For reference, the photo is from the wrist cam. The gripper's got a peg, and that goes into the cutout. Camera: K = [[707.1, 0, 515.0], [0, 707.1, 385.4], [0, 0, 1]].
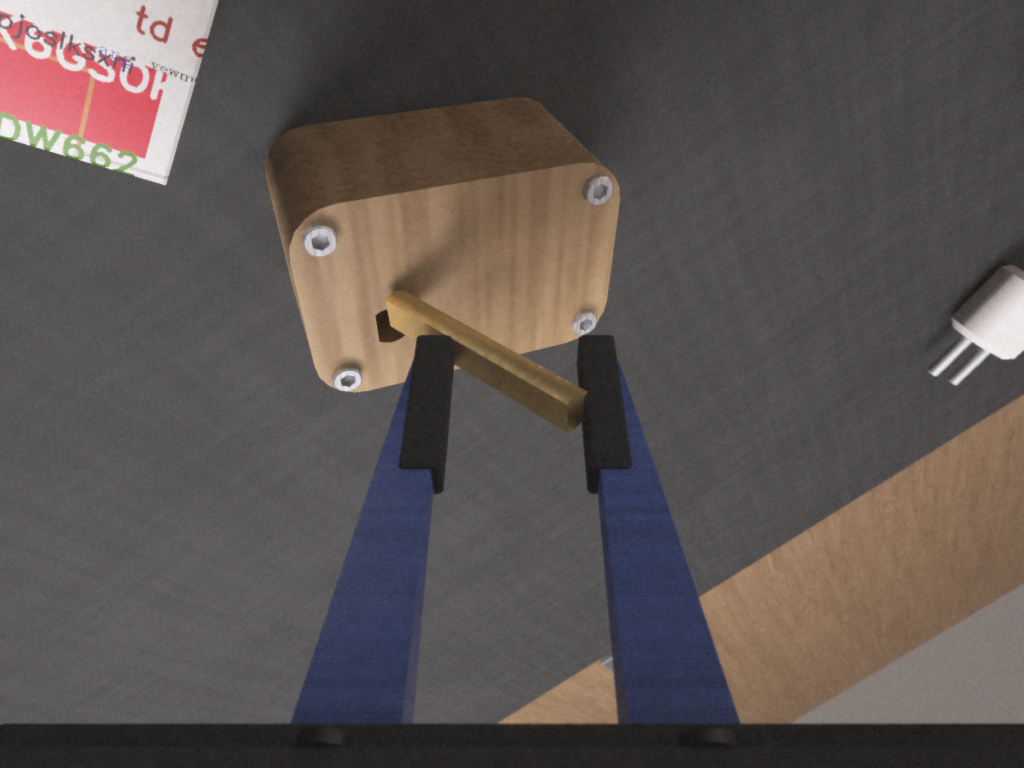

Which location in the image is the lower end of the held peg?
(396, 308)

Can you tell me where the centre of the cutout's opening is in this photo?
(390, 325)

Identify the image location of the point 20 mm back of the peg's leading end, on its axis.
(471, 351)

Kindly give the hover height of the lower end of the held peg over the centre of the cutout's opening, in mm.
1.7 mm

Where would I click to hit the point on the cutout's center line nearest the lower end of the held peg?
(392, 331)

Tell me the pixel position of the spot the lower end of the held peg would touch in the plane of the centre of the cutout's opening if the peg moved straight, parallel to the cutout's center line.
(394, 303)

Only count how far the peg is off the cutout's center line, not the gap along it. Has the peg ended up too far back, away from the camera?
No

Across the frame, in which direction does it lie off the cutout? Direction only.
right

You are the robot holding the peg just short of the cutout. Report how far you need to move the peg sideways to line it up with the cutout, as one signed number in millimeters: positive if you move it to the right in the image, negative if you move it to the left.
-2.4 mm
